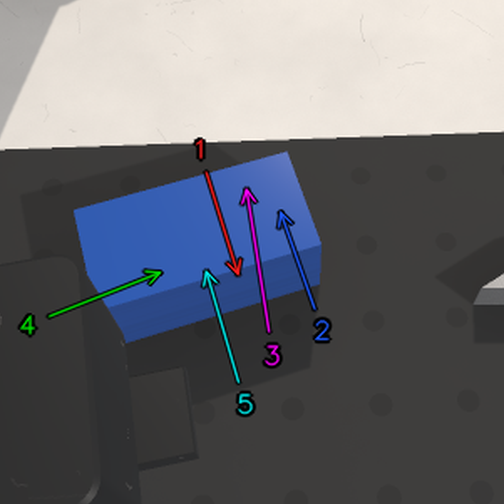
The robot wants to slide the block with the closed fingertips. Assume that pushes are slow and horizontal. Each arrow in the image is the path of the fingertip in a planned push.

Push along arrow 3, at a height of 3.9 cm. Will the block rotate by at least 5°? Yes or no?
Yes

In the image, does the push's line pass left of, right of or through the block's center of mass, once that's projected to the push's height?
Right of it

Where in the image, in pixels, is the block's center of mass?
(202, 248)
